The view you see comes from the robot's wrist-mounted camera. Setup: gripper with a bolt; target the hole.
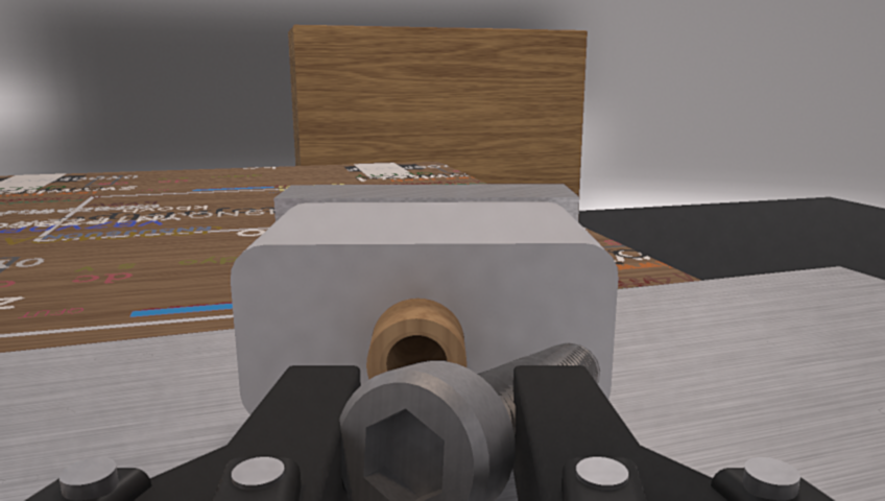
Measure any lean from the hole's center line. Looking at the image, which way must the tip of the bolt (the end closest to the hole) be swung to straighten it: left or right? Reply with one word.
left
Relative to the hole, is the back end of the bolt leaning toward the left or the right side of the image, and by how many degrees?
Toward the left side, 21.5 degrees
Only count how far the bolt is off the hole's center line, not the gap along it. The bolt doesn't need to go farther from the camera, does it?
No, it doesn't.
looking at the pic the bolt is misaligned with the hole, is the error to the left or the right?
to the right
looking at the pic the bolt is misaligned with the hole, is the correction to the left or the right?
to the left
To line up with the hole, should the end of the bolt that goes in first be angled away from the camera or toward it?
toward
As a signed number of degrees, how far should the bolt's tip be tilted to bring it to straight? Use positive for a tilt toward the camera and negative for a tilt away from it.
+20.8°
